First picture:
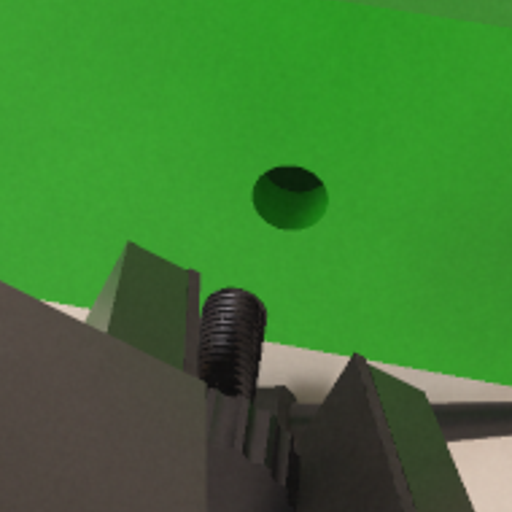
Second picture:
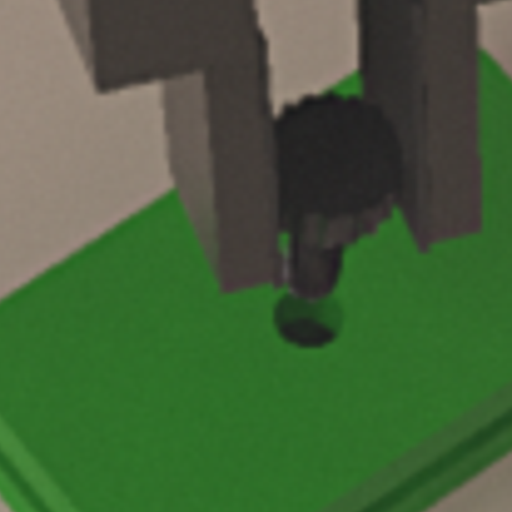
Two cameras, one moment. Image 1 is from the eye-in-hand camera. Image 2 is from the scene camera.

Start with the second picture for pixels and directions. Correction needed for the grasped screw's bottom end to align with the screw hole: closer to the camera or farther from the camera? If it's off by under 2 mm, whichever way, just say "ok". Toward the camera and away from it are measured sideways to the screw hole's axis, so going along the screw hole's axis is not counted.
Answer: Farther
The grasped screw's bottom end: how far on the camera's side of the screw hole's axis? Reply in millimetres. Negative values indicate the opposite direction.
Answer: +4.0
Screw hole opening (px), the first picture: (290, 198)
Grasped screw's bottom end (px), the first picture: (234, 312)
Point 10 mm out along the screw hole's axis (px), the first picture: (278, 255)
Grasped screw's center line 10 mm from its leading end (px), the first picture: (220, 386)
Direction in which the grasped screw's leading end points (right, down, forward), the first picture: [0.14, -0.59, 0.79]
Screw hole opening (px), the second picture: (308, 316)
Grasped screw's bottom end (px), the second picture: (310, 276)
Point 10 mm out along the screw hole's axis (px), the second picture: (314, 270)
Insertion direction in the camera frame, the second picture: [-0.01, 0.41, 0.91]
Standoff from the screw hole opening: 15.9 mm
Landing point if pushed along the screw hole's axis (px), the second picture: (302, 350)
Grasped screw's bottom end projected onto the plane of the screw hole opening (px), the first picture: (257, 216)
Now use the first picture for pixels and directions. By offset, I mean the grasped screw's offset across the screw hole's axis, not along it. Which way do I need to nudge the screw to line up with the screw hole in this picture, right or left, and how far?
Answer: Right, 2.8 mm
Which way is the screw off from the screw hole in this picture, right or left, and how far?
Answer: Left, 2.8 mm
